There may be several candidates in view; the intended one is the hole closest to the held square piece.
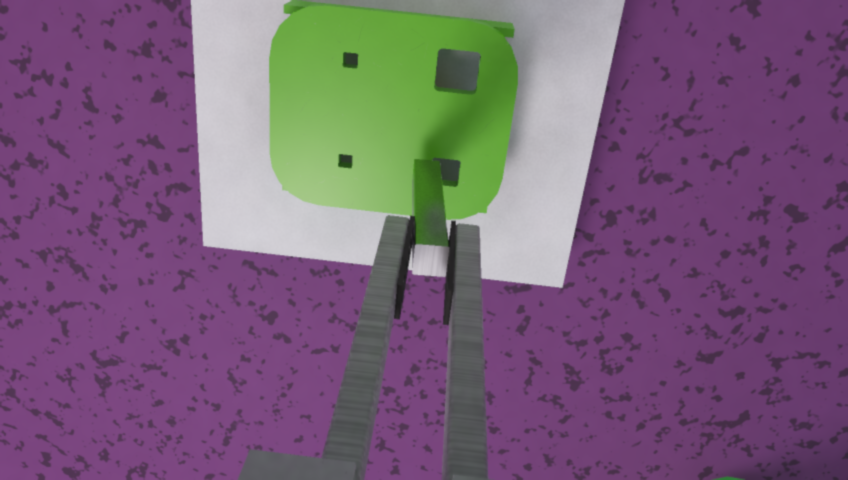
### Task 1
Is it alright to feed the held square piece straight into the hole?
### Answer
No. Tilt the held square piece's back end 4° to the left, pivoting on its tip. Move the held square piece 7.0 mm to the right and 2.4 mm away from the viewer. Then guide it straight in.
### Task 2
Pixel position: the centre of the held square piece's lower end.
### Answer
(425, 172)
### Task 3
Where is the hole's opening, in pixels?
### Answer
(445, 172)
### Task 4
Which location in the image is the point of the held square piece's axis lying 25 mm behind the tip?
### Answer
(427, 199)
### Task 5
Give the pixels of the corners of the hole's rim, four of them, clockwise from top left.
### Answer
(432, 157), (461, 160), (457, 187), (429, 184)
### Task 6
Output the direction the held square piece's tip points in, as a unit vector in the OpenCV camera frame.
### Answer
[0.00, -0.44, 0.90]
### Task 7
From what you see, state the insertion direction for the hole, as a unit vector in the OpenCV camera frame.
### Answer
[0.08, -0.43, 0.90]
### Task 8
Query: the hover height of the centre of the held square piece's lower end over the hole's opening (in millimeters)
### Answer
8.3
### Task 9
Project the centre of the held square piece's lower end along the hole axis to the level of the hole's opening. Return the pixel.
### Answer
(427, 164)
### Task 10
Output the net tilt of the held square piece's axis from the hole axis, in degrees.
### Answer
4
